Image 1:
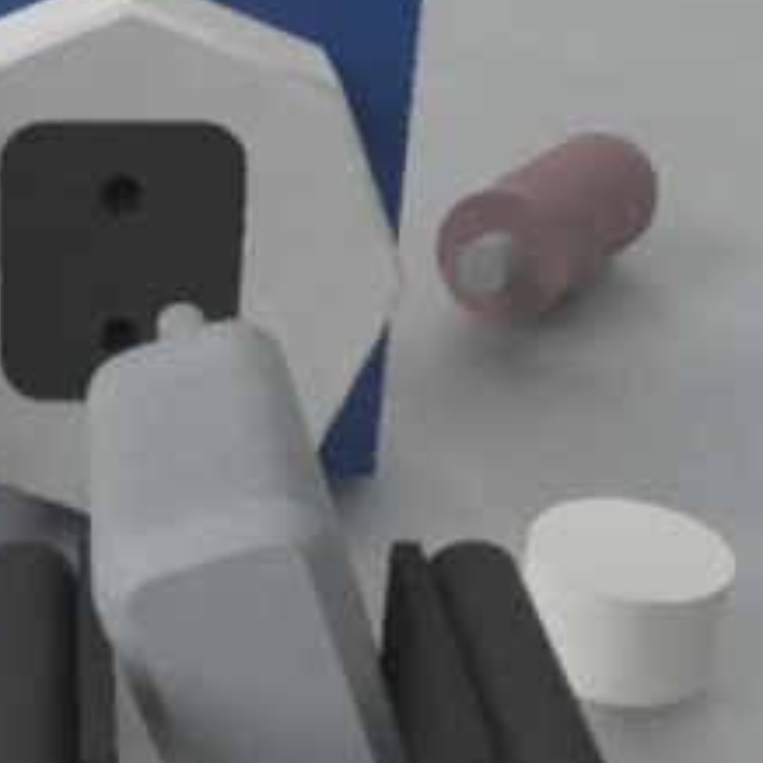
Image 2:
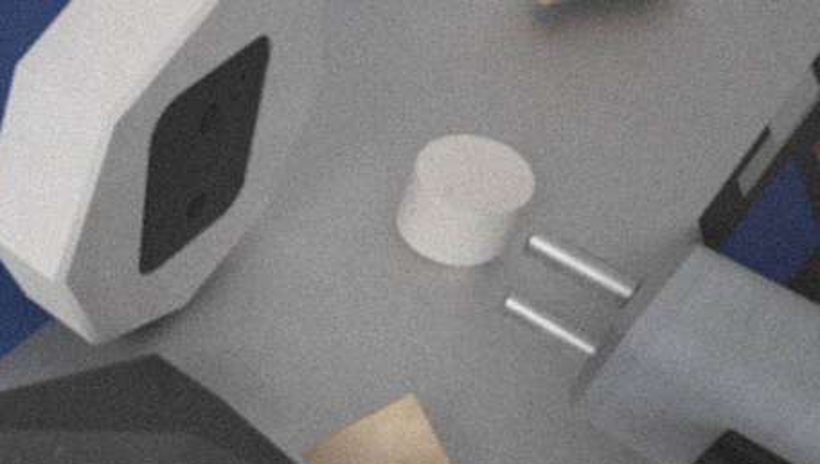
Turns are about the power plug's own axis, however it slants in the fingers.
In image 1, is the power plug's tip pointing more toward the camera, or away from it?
away

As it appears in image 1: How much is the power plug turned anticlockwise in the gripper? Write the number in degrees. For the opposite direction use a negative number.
20
